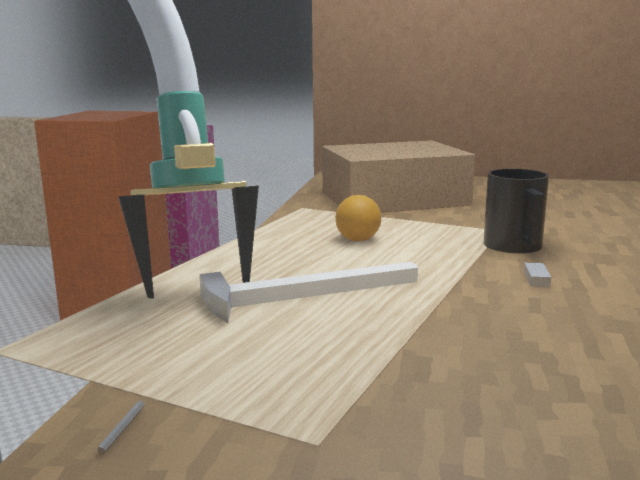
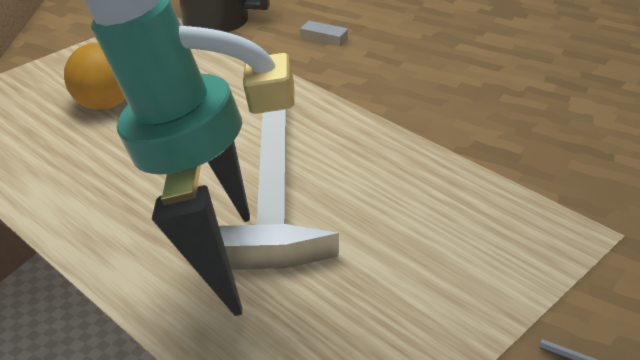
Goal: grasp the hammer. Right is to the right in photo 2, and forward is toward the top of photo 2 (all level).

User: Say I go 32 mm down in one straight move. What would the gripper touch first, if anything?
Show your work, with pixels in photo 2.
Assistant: Path of the gripper's tip: (243, 263) to (246, 293)
Height above the table: 10 mm to -22 mm
After 10 mm, a finger hits the table at (245, 228).
Answer: The table
